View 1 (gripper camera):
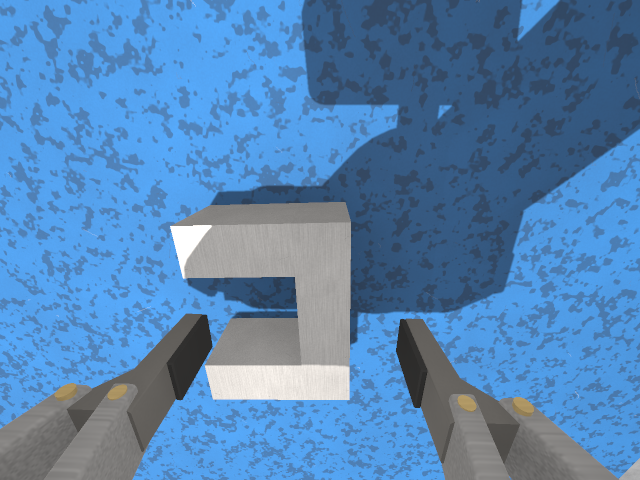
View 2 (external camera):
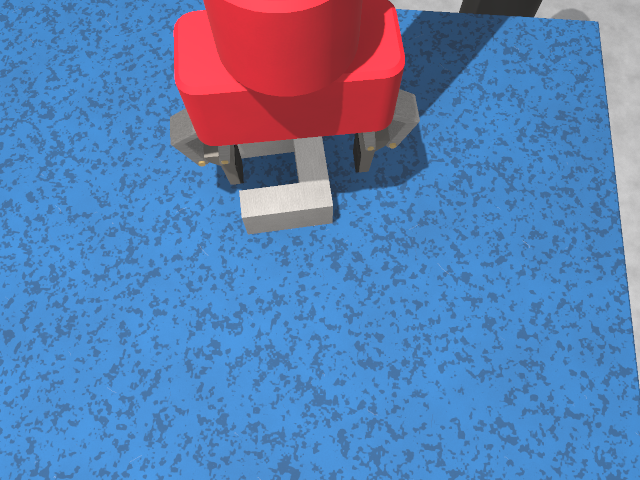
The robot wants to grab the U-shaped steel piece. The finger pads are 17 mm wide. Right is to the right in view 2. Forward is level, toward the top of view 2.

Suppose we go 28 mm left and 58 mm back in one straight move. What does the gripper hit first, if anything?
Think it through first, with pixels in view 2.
Path of the gripper's tip: (298, 167) to (257, 242)
Height above the table: 29 mm to 29 mm
After 38 mm, a finger hits the U-shaped steel piece at (332, 207).
Answer: The U-shaped steel piece
